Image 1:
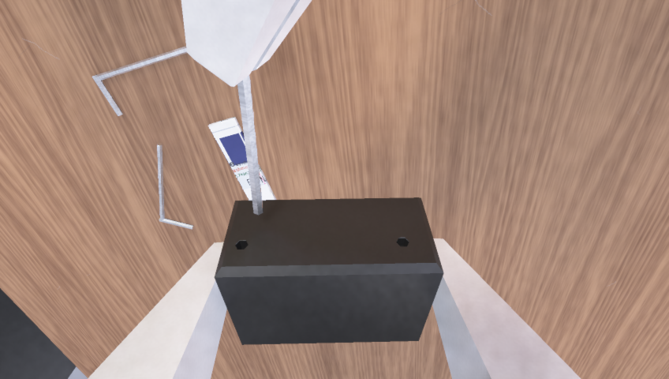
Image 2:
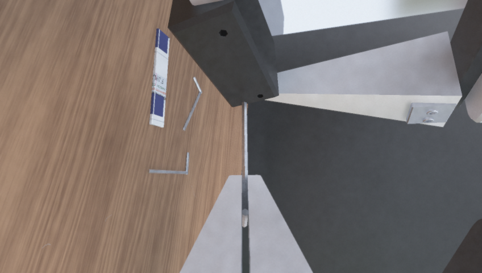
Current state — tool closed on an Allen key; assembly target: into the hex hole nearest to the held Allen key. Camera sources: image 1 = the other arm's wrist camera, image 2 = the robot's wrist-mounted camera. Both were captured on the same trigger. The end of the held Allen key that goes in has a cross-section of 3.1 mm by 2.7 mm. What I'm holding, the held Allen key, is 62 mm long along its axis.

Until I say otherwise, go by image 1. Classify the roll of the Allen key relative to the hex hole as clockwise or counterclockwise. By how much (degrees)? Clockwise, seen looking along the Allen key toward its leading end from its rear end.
Unclear from this view: somewhere between 30° clockwise and 1° clockwise. I'd look again from closer, or from another side.
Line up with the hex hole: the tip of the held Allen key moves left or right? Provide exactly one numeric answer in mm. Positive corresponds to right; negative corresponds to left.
-6.9
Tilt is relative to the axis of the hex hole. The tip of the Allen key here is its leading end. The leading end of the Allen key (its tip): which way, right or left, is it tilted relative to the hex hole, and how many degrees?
Left, 4°
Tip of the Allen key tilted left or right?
Left
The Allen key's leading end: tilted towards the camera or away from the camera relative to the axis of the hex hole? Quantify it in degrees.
away, 3°
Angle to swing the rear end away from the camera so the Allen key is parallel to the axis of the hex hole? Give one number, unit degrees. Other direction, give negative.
+3
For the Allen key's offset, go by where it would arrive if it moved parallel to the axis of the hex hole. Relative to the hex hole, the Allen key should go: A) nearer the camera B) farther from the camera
A
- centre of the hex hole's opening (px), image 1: (241, 244)
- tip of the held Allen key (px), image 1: (258, 211)
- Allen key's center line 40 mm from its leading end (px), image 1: (244, 87)
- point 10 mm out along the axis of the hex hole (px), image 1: (235, 221)
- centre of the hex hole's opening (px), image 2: (260, 96)
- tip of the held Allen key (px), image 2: (244, 103)
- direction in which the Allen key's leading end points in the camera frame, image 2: [0.00, -0.85, 0.52]
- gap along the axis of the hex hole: 5.5 mm
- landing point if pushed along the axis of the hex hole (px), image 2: (244, 95)
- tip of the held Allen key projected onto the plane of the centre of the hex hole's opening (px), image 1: (261, 224)
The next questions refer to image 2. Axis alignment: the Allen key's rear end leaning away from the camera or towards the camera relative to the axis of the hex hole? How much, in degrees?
towards, 5°
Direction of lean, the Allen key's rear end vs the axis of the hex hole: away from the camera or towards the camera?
towards
